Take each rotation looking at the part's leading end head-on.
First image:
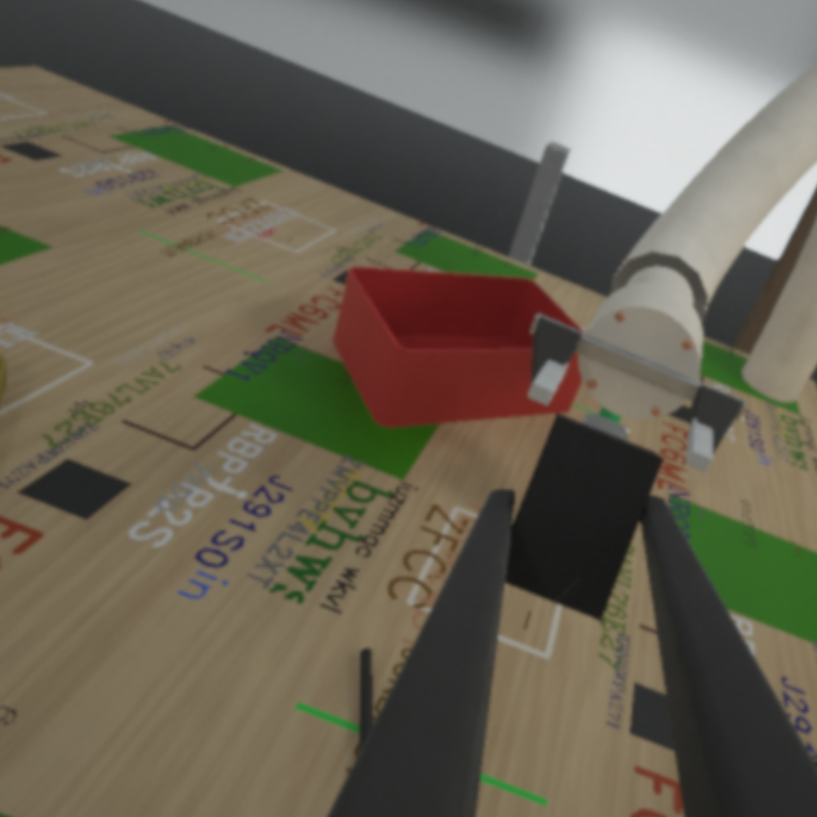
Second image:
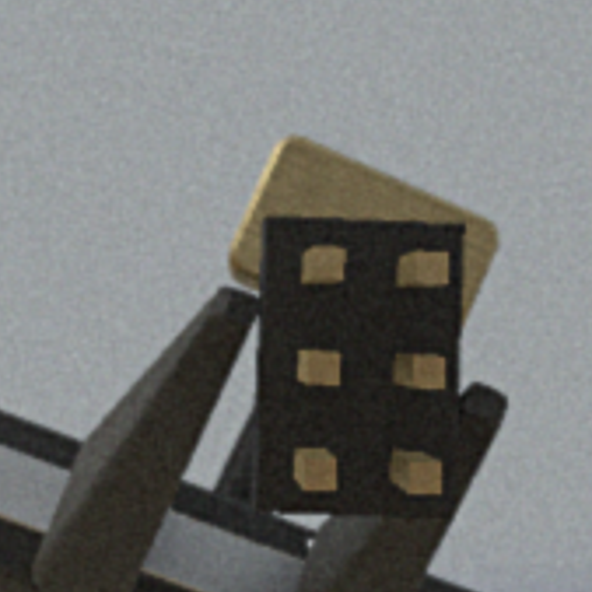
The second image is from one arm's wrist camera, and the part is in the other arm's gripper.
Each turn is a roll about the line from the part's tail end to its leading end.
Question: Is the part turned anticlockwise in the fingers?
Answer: Yes
